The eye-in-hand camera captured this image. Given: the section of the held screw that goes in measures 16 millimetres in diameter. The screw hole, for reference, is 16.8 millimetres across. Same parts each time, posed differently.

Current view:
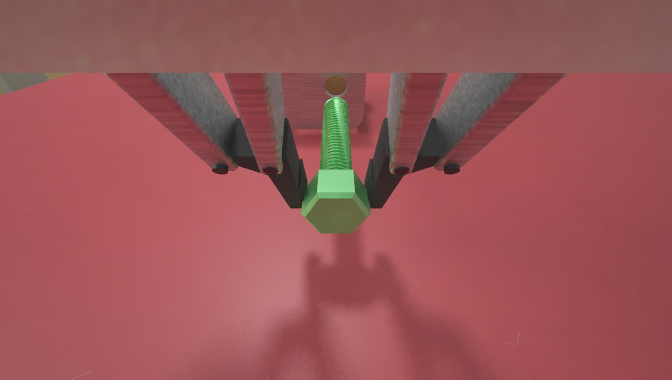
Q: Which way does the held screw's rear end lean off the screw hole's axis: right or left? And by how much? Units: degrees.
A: 0 deg
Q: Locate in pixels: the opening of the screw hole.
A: [336, 86]
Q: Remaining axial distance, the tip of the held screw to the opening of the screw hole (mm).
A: 33 mm

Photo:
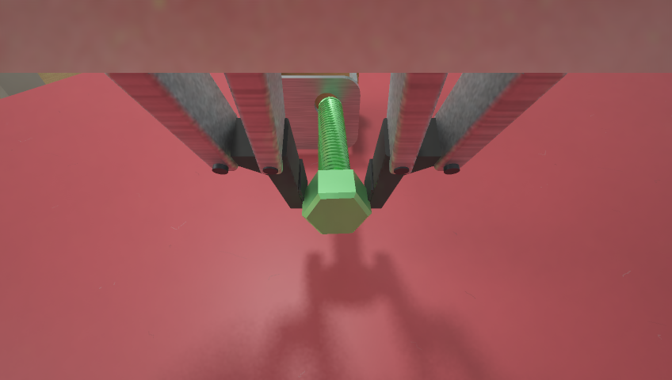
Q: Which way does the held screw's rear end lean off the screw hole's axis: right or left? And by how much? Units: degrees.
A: 3 deg right
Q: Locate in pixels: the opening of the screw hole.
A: [327, 105]
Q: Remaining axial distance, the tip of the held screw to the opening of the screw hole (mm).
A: 5 mm

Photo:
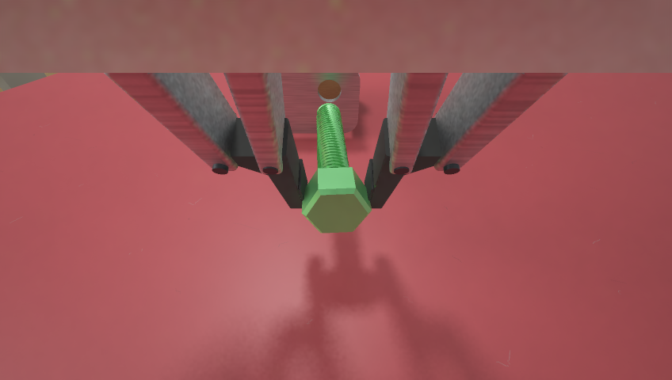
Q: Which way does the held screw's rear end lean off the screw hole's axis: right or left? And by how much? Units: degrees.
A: 3 deg right
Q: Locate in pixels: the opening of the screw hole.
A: [329, 91]
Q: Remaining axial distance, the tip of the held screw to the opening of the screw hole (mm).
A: 25 mm
